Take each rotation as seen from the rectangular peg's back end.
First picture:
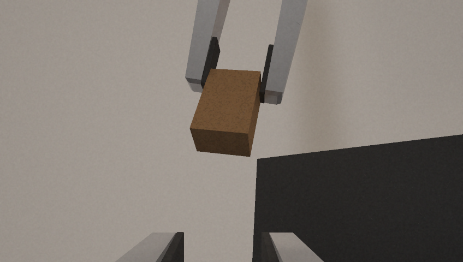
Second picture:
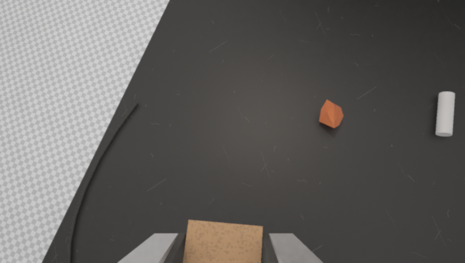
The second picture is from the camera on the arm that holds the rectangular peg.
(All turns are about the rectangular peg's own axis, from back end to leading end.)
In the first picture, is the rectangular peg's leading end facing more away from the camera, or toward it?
Toward
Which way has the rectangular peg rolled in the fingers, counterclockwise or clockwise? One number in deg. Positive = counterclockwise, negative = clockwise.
-5.1
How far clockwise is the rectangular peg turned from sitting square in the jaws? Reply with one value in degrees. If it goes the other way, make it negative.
5.1
